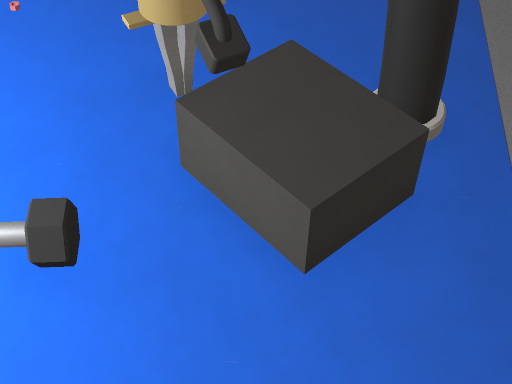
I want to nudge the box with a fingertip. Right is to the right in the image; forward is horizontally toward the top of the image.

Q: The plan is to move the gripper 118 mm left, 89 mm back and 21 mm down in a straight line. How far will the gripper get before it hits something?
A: All the way
